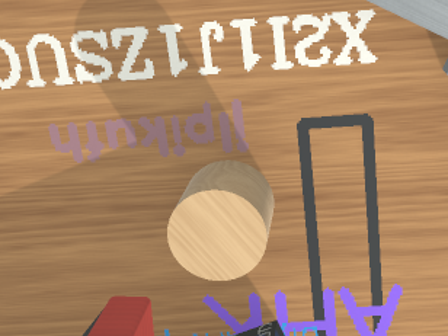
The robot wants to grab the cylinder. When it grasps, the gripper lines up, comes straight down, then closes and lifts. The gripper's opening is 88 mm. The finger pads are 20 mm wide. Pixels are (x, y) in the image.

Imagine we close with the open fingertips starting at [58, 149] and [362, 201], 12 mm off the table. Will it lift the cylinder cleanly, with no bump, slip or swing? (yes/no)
yes
